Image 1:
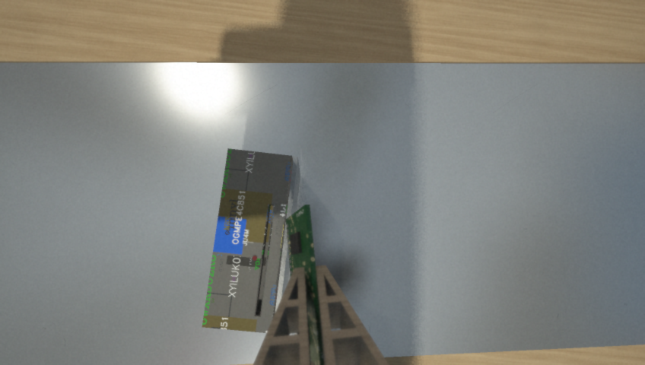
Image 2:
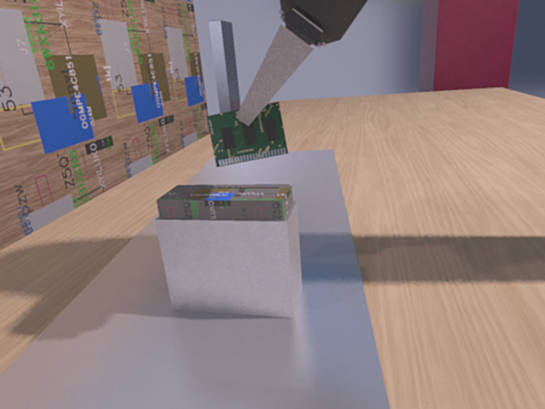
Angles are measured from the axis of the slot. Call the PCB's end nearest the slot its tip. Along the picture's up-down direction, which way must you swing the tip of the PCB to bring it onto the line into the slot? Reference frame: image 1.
Upward

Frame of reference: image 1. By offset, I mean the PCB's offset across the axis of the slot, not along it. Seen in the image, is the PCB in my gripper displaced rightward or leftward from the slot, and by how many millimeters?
Rightward, 12.7 mm

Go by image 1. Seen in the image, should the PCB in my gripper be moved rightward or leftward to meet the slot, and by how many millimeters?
Leftward, 12.7 mm

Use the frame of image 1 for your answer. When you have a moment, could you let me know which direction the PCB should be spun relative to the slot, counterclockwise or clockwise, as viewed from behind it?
Clockwise

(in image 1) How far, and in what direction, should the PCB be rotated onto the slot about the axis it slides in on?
11 degrees clockwise

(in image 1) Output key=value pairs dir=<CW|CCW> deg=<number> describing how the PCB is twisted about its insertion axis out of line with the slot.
dir=CCW deg=11

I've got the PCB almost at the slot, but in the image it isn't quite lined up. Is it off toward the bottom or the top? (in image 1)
bottom

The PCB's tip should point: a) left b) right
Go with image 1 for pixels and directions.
b
